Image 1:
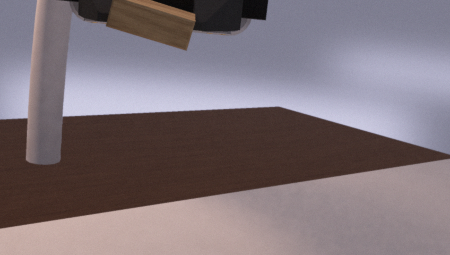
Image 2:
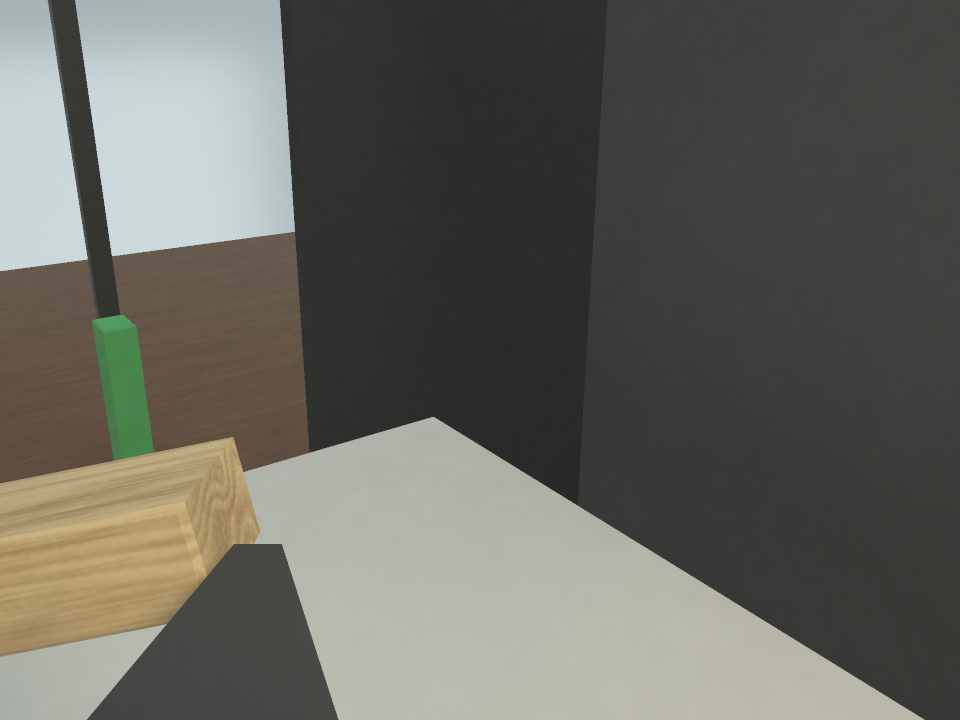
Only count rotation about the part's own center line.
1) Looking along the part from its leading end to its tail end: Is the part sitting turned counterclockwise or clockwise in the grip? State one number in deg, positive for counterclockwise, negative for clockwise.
-12
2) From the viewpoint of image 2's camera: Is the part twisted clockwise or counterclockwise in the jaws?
Counterclockwise
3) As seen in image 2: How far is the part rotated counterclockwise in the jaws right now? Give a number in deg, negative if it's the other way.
12
